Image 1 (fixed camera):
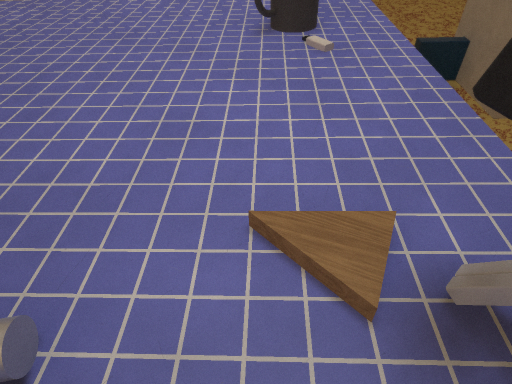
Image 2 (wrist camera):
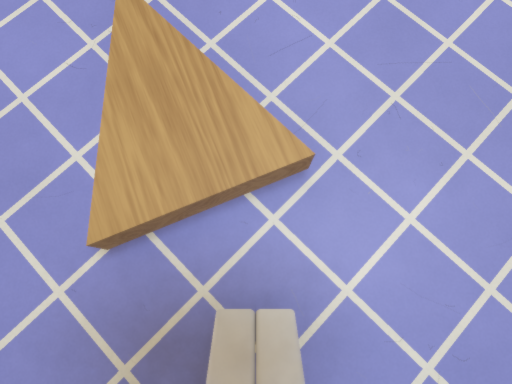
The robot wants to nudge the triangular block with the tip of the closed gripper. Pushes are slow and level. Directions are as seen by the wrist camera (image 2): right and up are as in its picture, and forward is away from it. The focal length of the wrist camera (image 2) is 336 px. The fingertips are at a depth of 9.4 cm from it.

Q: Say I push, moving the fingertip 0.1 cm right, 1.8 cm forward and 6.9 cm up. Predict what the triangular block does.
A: It slides, and turns counterclockwise by about 40° (seen from above).
